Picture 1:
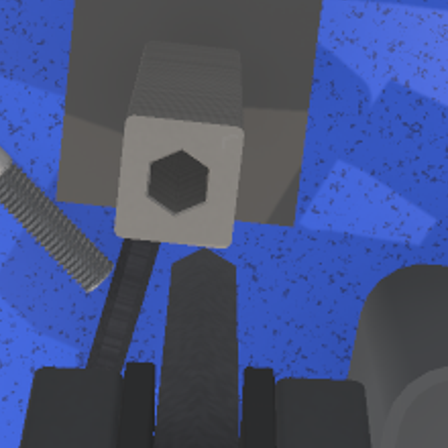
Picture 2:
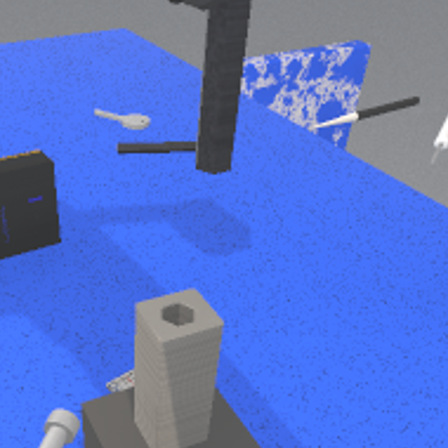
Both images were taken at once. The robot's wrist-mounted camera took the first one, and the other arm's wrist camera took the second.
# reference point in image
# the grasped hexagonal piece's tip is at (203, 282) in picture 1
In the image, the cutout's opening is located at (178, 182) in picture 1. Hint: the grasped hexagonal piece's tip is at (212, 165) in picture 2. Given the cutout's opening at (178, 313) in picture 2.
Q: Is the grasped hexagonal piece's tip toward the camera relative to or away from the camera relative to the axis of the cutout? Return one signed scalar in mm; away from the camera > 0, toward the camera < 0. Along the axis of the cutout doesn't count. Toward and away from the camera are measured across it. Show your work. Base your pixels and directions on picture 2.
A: Picture 2: leading end at (212, 165), cutout at (178, 313)
Picture 1: leading end at (203, 282), cutout at (178, 182)
Let g be the gap along the axis, d the offset away from picture 2's camera, and s the offset to the right in picture 2
s ≈ 4.2 mm
In picture 2 it looks 27.4 mm out along the axis: 0.78 g + 0.63 d - 0.01 s = 27.4
In picture 1 it looks 3.4 mm across the axis (right is positive): -0.86 d + 0.51 s = 3.4
Solving: g = 36.4 mm, d = -1.5 mm
Answer: -1.5

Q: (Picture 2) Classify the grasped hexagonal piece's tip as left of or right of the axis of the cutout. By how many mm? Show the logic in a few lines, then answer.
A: Leading end at (212, 165), cutout at (178, 313)
Gap along the axis ≈ 36.3 mm
Pushed straight in, it lands at (197, 319)
Its miss has a component of 18.7 px right
Scale that way ≈ 4.44 px/mm
Offset = 18.7 / 4.44 = 4.2 mm
Answer: 4.2 mm right

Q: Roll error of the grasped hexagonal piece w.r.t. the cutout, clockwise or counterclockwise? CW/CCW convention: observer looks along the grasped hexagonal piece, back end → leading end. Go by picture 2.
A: counterclockwise
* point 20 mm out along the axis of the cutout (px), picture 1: (172, 243)
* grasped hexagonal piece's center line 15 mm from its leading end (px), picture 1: (200, 352)
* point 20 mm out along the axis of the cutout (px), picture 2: (184, 237)
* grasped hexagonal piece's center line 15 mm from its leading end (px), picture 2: (221, 79)
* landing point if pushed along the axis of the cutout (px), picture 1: (208, 163)
